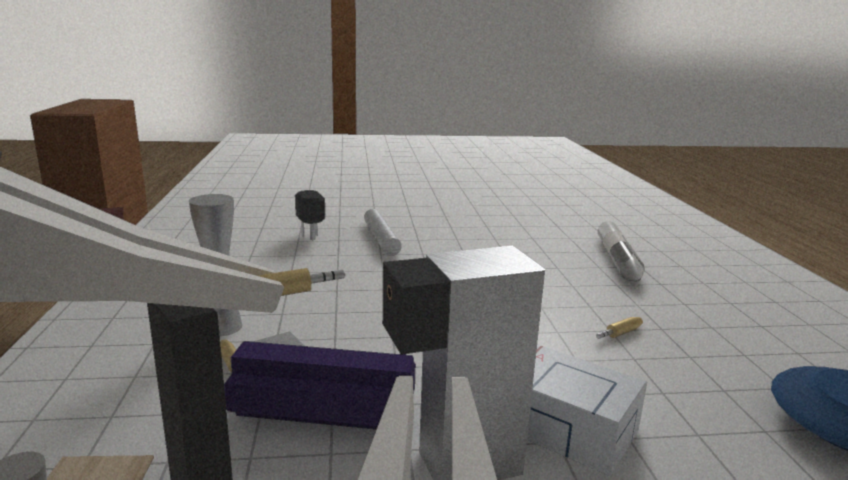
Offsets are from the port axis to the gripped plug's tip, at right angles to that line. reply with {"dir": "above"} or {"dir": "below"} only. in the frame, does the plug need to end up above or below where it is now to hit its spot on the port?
{"dir": "below"}

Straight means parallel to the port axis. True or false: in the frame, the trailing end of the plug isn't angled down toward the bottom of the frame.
False

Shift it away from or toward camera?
Away

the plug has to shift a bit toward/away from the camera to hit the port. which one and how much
away, 4 mm
